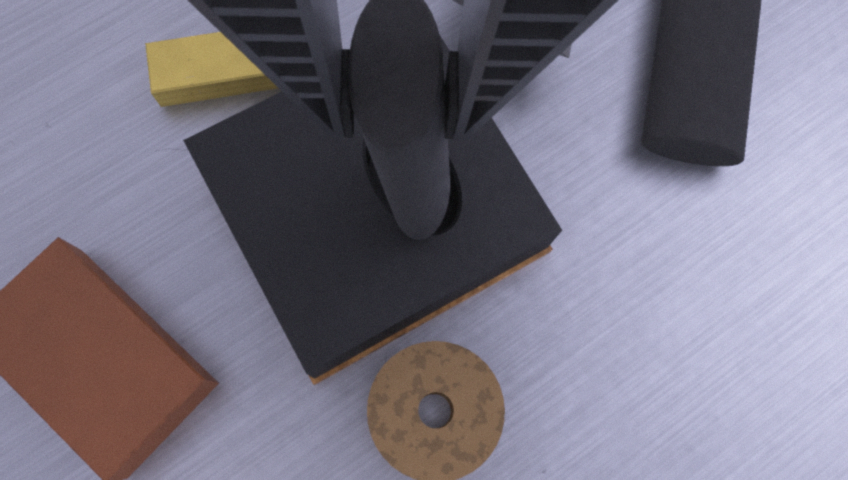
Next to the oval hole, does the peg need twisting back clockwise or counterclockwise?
counterclockwise
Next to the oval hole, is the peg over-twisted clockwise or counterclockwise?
clockwise
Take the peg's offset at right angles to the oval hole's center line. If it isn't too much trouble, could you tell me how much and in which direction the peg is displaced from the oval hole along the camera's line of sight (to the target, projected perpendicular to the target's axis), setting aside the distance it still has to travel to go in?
3 mm toward the camera
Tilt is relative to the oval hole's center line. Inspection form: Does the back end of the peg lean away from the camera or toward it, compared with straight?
The back end leans 3.1° toward the camera.
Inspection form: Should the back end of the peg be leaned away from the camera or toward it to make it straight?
The back end should be leaned 3.1° away from the camera.
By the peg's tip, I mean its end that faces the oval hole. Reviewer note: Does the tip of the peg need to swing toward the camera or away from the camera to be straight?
The tip needs to swing 3.1° toward the camera.
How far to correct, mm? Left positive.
2 mm
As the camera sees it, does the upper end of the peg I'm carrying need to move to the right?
Yes
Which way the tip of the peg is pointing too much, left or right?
It points too much to the right.
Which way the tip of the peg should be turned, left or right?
It should be turned to the left.
